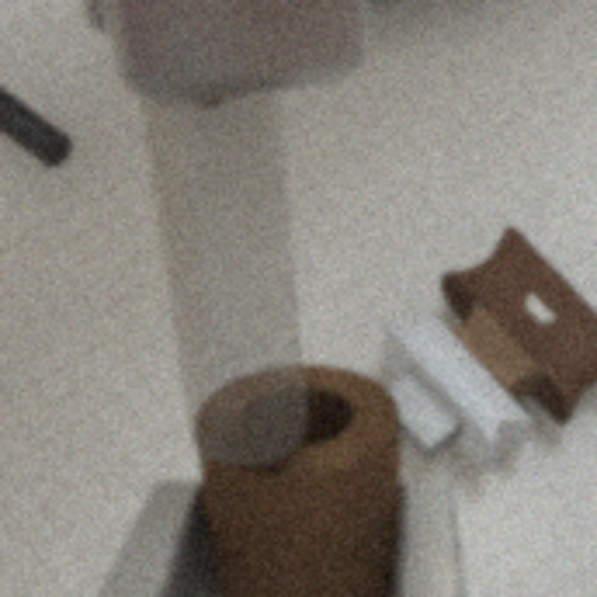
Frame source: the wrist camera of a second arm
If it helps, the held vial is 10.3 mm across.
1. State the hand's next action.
Move the held vial 4.5 mm right and 5.4 mm farther from the camera. Then slide it straight in.
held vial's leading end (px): (249, 436)
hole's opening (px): (297, 416)
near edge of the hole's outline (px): (301, 448)
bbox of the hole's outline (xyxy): [239, 386, 354, 448]
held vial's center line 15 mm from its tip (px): (232, 284)
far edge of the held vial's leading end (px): (247, 408)
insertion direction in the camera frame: [0.00, 0.80, 0.60]
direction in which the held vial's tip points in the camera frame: [0.00, 0.80, 0.61]
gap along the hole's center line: 1.8 mm
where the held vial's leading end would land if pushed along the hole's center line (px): (251, 452)
